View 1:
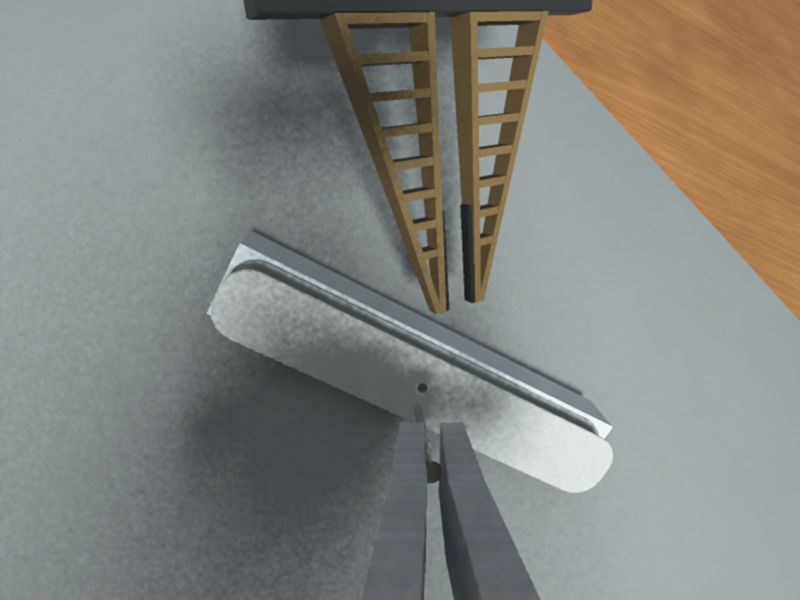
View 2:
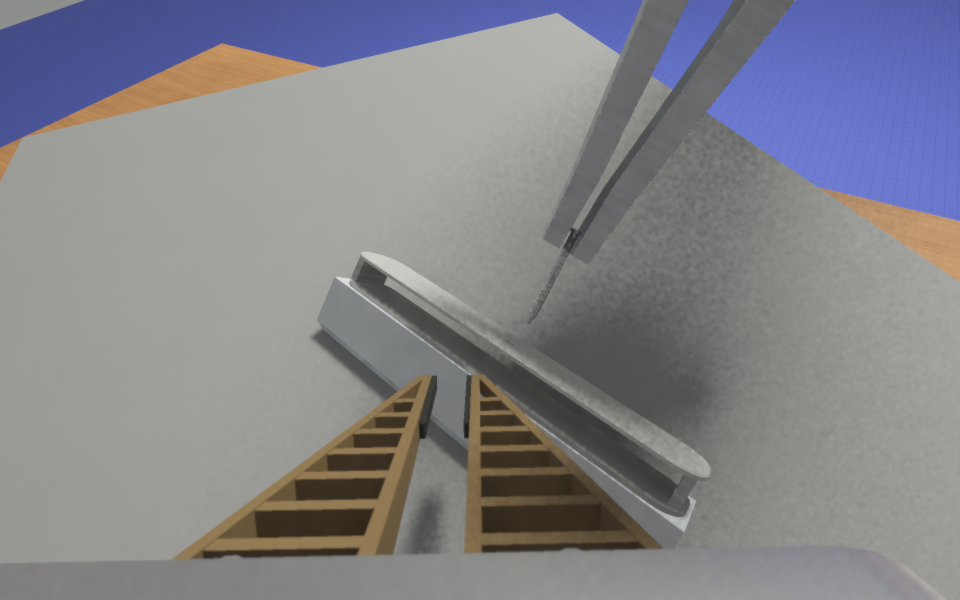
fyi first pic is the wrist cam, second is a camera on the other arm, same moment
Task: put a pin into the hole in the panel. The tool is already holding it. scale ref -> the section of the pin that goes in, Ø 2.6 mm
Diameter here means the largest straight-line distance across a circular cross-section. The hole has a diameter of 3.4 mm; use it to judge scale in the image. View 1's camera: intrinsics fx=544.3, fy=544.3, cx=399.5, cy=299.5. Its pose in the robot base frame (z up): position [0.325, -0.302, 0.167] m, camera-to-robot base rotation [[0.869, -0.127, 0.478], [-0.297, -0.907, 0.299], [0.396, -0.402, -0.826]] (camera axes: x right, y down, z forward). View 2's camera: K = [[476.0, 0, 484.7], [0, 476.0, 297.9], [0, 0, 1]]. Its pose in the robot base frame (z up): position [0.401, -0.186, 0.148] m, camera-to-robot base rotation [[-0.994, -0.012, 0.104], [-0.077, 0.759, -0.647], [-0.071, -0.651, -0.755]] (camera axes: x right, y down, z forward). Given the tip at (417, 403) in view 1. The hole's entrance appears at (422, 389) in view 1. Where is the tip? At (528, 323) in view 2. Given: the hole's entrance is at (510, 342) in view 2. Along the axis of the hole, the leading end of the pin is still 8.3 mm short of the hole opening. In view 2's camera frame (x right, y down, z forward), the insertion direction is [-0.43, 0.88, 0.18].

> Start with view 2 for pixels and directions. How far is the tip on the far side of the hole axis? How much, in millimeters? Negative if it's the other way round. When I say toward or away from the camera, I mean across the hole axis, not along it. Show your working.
View 2: tip at (528, 323), hole at (510, 342)
View 1: tip at (417, 403), hole at (422, 389)
Let g be the gap along the axis, d the offset away from view 2's camera, and s the offset to the right in view 2
s ≈ 2.4 mm
In view 2 it looks 8.2 mm out along the axis: 0.97 g + 0.24 d = 8.2
In view 1 it looks 3.7 mm out along the axis: 0.47 g + 0.84 d - 0.27 s = 3.7
Solving: g = 8.3 mm, d = 0.5 mm
Answer: 0.5

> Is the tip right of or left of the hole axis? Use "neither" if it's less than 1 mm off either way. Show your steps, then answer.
Tip at (528, 323), hole at (510, 342)
Gap along the axis ≈ 8.3 mm
Pushed straight in, it lands at (517, 345)
Its miss has a component of 7.4 px right
Scale that way ≈ 3.02 px/mm
Offset = 7.4 / 3.02 = 2.5 mm
Answer: right
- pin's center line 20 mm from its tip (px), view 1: (424, 440)
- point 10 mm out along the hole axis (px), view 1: (426, 405)
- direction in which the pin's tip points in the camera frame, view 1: [-0.06, -0.31, 0.95]
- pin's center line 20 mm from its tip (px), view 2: (556, 269)
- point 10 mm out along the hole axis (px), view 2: (524, 316)
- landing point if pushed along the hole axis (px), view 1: (414, 390)
